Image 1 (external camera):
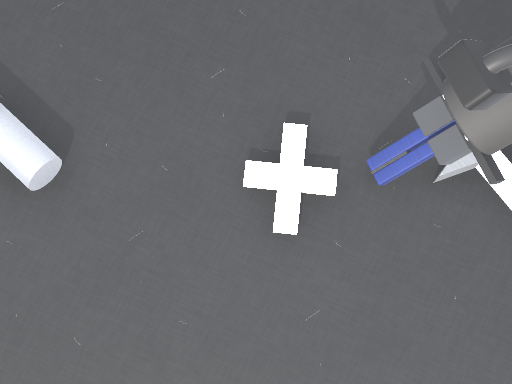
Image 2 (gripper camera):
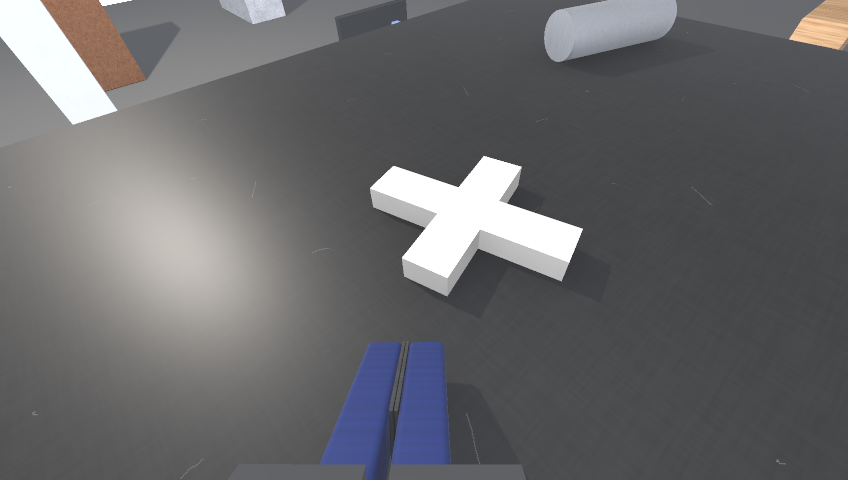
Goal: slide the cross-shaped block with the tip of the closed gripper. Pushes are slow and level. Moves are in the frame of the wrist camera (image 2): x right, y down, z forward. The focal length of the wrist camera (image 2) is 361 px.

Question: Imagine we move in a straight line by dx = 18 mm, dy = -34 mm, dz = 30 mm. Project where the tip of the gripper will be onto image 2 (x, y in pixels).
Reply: (454, 249)

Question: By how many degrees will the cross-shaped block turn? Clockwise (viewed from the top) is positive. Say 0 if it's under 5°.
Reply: 0
